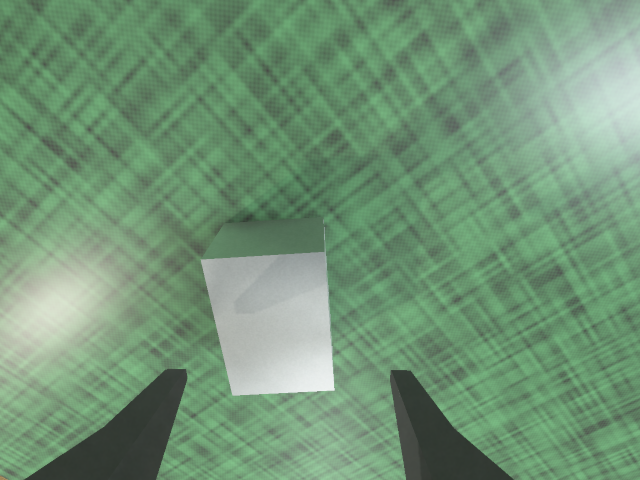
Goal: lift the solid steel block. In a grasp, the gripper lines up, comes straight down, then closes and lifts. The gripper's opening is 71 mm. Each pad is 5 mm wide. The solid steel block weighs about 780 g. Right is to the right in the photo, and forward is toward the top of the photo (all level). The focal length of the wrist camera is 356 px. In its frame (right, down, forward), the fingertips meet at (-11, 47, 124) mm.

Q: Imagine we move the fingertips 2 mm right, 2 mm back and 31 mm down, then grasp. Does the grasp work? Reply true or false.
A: true
